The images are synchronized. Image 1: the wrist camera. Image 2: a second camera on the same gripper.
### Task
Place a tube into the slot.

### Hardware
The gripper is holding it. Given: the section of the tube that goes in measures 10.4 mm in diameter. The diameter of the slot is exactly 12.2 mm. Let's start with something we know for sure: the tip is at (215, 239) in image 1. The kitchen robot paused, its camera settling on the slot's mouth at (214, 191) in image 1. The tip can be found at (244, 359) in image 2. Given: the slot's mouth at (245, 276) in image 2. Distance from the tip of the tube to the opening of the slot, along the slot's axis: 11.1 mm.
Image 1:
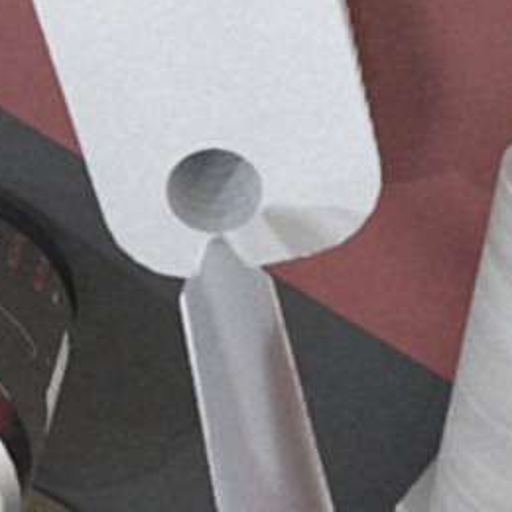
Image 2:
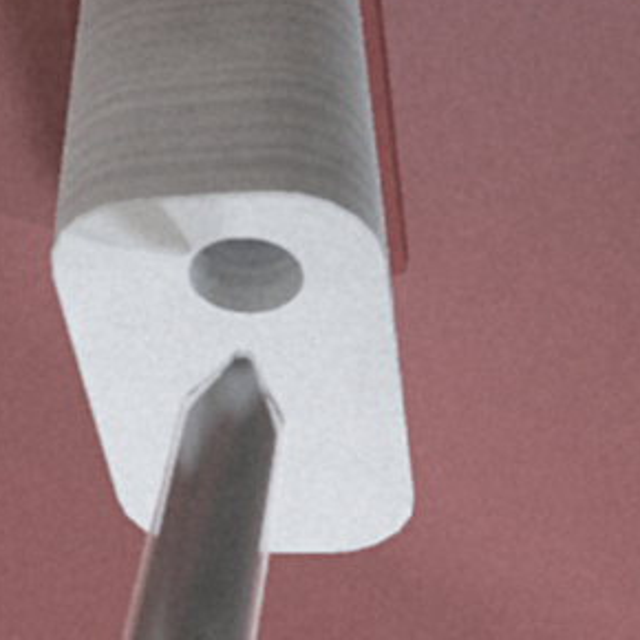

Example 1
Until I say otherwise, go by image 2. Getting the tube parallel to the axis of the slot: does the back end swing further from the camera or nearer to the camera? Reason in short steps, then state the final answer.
If it were straight, the tube would be seen about 51° from end-on
It's seen about 42° from end-on
Its back end leans 51 - 42 = 9° nearer to the camera, so its tip points further from the camera
Answer: Further
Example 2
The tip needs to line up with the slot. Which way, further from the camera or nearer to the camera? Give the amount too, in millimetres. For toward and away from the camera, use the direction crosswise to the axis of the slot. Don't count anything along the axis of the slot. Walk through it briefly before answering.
Image 2: tip at (244, 359), slot at (245, 276)
Image 1: tip at (215, 239), slot at (214, 191)
Let g be the gap along the axis, d the offset away from image 2's camera, and s the offset to the right in image 2
s ≈ -0.2 mm
In image 2 it looks 8.3 mm out along the axis: 0.74 g + 0.67 d = 8.3
In image 1 it looks 5.6 mm out along the axis: 0.51 g - 0.85 d + 0.12 s = 5.6
Solving: g = 11.1 mm, d = 0.1 mm
Answer: Nearer, 0.1 mm
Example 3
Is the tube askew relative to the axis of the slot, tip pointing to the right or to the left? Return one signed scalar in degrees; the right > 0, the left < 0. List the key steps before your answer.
Tip at (244, 359)
30 mm back along its center line: (198, 589)
If it were straight, that would be at (247, 632)
The difference has a component of 47.8 px to the left
At about 11.89 px/mm, that's 47.8 / 11.89 = 4.0 mm
Its back end leans asin(4.0 / 30) = 8° that way, so its tip points to the right
Answer: +8
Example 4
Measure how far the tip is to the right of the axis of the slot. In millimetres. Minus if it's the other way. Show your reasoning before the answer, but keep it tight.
Tip at (244, 359), slot at (245, 276)
Gap along the axis ≈ 11.1 mm
Pushed straight in, it lands at (243, 276)
Its miss has a component of 1.9 px to the left
Scale that way ≈ 9.6 px/mm
Offset = 1.9 / 9.6 = 0.2 mm
Answer: -0.2
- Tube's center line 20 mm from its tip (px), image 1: (243, 367)
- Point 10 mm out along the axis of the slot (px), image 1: (213, 235)
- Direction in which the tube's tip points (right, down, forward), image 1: [-0.15, -0.47, 0.87]
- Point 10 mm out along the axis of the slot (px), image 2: (246, 349)
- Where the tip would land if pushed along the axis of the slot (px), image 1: (215, 190)
